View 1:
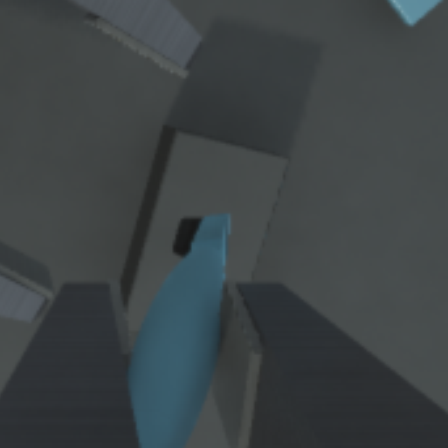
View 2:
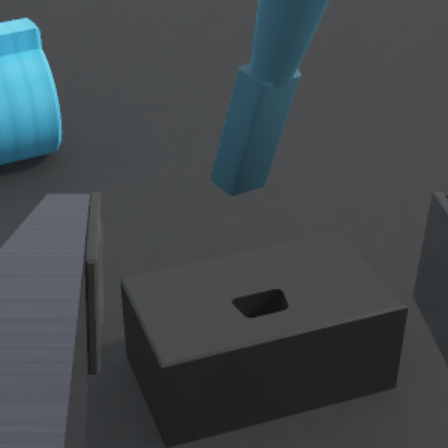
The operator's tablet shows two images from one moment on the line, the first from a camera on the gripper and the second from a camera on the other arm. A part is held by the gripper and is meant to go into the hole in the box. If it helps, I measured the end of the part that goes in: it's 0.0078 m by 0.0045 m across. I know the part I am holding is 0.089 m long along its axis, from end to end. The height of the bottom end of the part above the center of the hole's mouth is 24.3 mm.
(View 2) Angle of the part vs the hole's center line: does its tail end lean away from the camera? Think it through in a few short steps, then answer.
If it were straight, the part would be seen about 59° from end-on
It's seen about 50° from end-on
Its tail end leans 59 - 50 = 9° toward the camera, so its tip points away from the camera
Answer: No
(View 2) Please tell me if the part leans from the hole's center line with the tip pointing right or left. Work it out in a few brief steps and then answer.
Tip at (239, 181)
20 mm back along its center line: (274, 64)
If it were straight, that would be at (241, 48)
The difference has a component of 32.9 px right
At about 7.95 px/mm, that's 32.9 / 7.95 = 4.1 mm
Its tail end leans asin(4.1 / 20) = 12° that way, so its tip points left
Answer: Left
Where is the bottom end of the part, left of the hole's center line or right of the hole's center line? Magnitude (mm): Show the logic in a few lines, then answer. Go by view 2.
Tip at (239, 181), hole at (261, 303)
Gap along the axis ≈ 24.3 mm
Pushed straight in, it lands at (238, 314)
Its miss has a component of 23.3 px left
Scale that way ≈ 6.39 px/mm
Offset = 23.3 / 6.39 = 3.6 mm
Answer: 3.6 mm left
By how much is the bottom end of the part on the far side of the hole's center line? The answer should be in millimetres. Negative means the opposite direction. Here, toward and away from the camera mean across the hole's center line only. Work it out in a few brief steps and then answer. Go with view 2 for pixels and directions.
View 2: tip at (239, 181), hole at (261, 303)
View 1: tip at (214, 235), hole at (189, 237)
Let g be the gap along the axis, d the offset away from view 2's camera, and s the offset to the right in view 2
s ≈ -3.7 mm
In view 2 it looks 17.1 mm out along the axis: 0.78 g + 0.63 d + 0.01 s = 17.1
In view 1 it looks 2.6 mm out along the axis: 0.24 g + 0.96 d + 0.12 s = 2.6
Solving: g = 24.3 mm, d = -2.9 mm
Answer: -2.9
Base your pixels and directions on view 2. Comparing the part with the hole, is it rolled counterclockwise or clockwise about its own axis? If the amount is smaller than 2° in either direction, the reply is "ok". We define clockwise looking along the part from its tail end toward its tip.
Counterclockwise
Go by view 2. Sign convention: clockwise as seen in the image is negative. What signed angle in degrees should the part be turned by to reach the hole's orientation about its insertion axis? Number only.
-14
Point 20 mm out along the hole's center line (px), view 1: (209, 257)
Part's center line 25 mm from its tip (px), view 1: (202, 273)
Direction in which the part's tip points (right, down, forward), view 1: [0.25, -0.33, 0.91]
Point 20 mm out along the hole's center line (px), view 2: (265, 197)
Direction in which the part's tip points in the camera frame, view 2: [-0.13, 0.68, 0.72]
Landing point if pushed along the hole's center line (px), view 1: (190, 214)
